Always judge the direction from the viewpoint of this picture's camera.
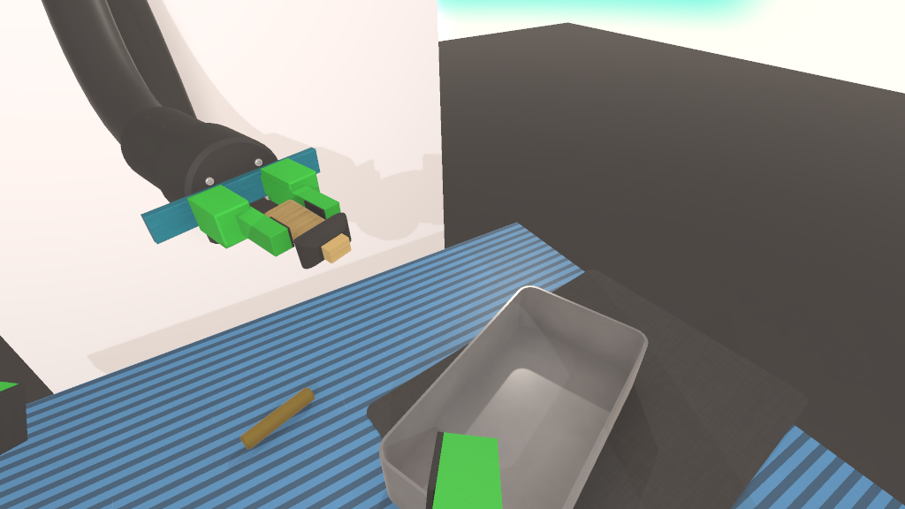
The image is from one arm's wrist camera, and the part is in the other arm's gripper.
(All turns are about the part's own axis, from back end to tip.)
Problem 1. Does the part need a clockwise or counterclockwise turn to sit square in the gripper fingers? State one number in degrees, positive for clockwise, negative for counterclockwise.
4
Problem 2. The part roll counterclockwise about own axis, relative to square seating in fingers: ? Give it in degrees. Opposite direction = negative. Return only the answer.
4
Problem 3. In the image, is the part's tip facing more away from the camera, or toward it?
toward
